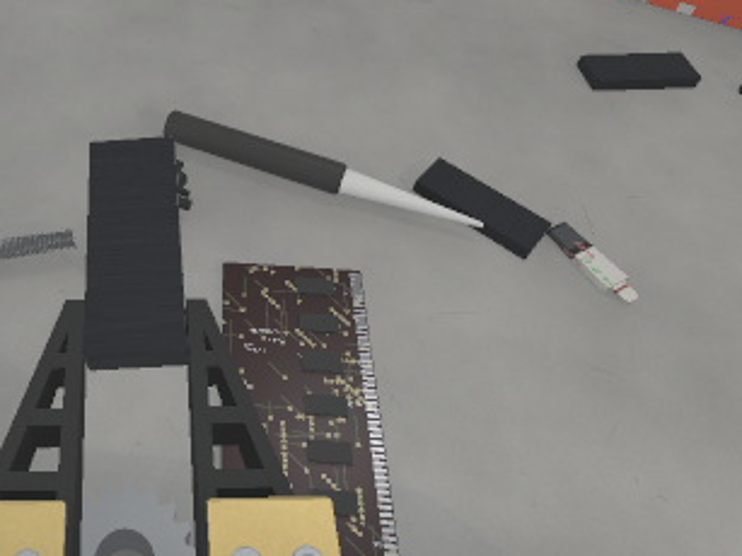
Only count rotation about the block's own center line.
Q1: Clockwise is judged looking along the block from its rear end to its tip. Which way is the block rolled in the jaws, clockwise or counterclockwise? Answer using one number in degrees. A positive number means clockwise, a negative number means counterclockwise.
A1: -5.0
